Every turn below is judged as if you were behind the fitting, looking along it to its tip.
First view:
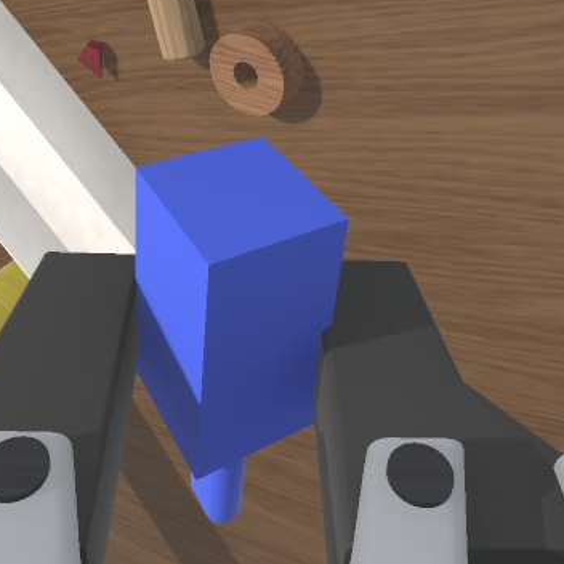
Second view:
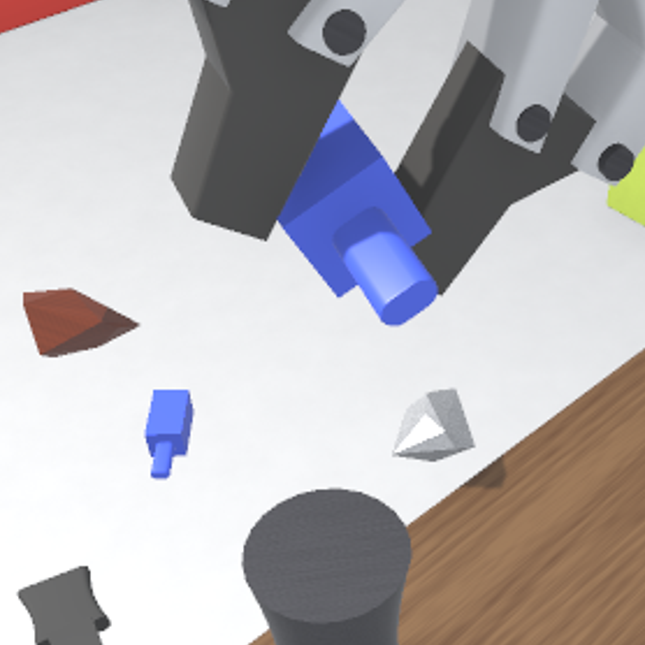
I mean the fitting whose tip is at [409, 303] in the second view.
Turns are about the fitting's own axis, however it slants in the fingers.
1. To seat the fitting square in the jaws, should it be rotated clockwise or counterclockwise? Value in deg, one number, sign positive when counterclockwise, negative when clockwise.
-30
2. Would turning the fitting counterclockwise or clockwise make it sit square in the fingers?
clockwise
